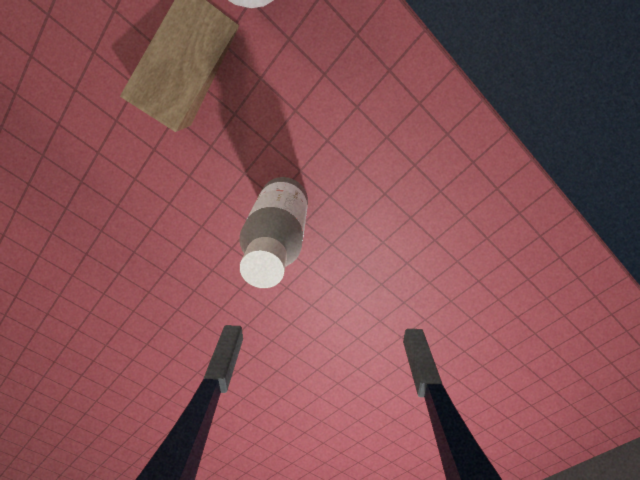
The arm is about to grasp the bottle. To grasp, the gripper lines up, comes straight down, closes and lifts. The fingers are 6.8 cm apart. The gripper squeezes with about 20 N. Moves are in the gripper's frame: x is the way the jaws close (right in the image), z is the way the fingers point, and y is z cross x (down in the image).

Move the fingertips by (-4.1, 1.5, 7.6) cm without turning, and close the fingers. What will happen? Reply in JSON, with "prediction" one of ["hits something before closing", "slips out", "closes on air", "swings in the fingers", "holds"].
{"prediction": "holds"}

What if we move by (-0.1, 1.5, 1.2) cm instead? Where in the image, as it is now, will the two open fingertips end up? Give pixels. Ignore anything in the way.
(249, 337) and (392, 340)

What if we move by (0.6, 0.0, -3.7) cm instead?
(235, 414) and (446, 419)
